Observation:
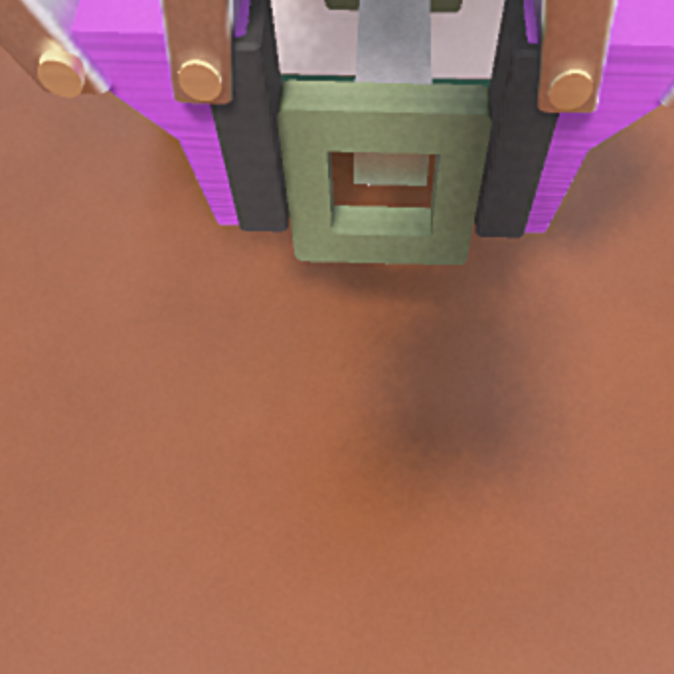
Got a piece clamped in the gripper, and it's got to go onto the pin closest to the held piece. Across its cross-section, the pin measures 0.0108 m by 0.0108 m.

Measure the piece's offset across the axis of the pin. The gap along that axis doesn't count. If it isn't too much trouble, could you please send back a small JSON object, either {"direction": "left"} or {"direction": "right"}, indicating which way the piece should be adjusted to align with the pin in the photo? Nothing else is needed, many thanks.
{"direction": "right"}
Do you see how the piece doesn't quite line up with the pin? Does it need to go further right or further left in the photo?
It needs to go further right.
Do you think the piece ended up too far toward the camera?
No
